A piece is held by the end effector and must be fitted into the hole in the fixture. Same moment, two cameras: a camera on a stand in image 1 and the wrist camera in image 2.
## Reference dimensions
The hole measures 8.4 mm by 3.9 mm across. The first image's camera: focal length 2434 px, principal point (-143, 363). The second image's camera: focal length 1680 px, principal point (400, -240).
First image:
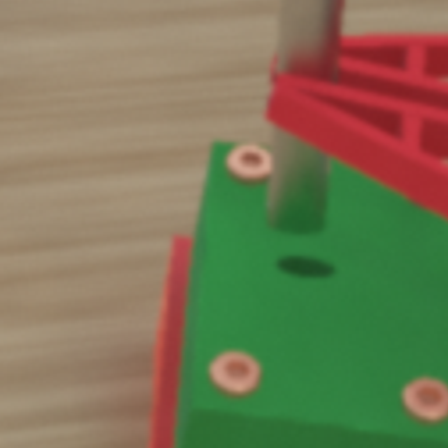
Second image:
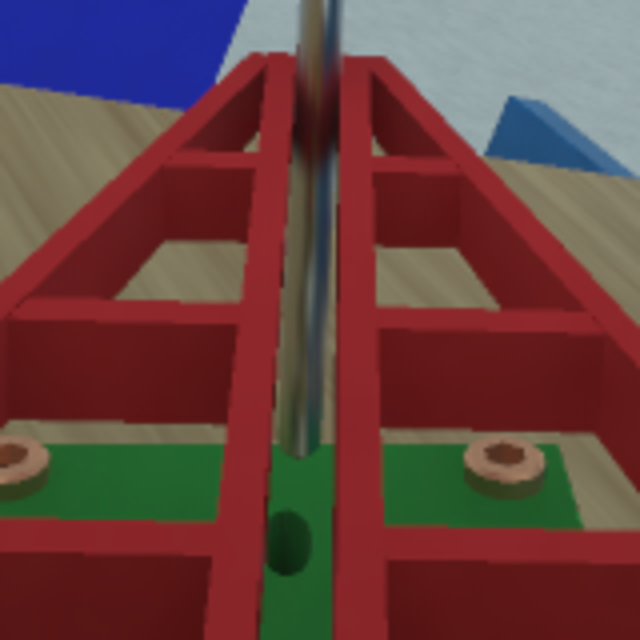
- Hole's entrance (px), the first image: (305, 267)
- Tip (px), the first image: (295, 226)
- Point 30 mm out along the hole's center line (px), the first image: (345, 111)
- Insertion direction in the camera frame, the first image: [-0.03, 0.65, 0.76]
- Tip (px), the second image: (299, 437)
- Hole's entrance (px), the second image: (286, 542)
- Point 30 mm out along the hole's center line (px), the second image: (299, 166)
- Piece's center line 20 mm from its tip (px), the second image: (312, 180)
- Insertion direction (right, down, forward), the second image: [-0.04, 0.99, 0.14]
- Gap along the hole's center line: 7 mm
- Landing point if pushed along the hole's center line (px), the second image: (296, 522)
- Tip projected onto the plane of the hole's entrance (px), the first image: (286, 260)
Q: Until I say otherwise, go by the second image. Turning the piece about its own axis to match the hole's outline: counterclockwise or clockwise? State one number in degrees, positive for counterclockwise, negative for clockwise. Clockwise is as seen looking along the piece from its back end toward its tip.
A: 2
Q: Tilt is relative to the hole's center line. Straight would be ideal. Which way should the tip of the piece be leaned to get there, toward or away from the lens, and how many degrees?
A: Away from the lens, 7°
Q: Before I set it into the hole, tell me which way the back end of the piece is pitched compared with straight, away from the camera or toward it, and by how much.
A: Away from the camera by 7°
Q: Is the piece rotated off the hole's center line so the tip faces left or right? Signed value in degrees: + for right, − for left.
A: -1
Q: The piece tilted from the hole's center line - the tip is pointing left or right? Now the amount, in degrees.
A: 1° left
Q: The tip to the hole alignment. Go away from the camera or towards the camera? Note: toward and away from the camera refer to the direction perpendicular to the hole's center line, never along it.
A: Towards
